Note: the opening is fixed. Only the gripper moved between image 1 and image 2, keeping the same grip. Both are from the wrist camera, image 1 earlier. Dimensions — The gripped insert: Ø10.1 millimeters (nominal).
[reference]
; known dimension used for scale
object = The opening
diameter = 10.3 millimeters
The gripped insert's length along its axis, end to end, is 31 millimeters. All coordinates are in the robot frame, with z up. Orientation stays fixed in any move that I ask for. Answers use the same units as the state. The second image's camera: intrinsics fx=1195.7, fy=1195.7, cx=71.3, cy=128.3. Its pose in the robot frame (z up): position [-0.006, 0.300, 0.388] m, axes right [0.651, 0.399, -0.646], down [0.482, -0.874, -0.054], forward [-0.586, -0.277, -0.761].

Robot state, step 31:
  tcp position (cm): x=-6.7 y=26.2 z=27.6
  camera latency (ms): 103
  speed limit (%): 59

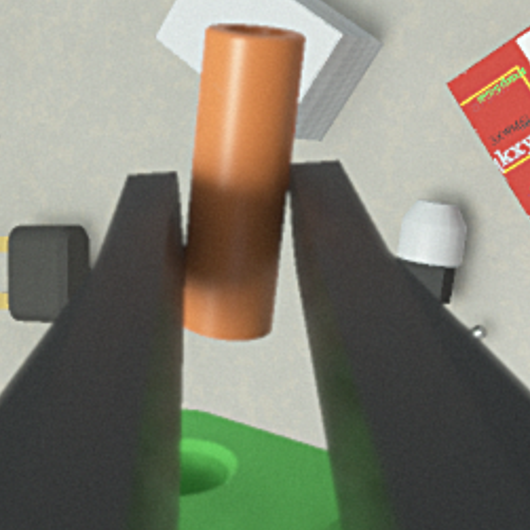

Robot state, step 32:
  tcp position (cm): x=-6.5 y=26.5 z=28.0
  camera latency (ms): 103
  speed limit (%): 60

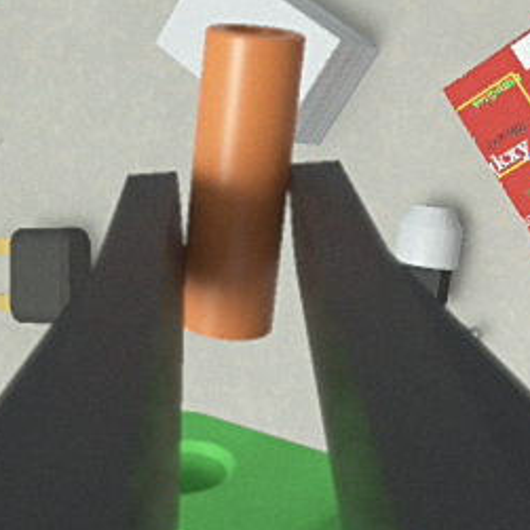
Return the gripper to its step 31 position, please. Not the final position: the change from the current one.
x=-0.2 y=-0.3 z=-0.4

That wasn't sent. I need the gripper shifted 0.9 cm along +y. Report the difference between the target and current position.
x=0.0 y=0.9 z=0.0
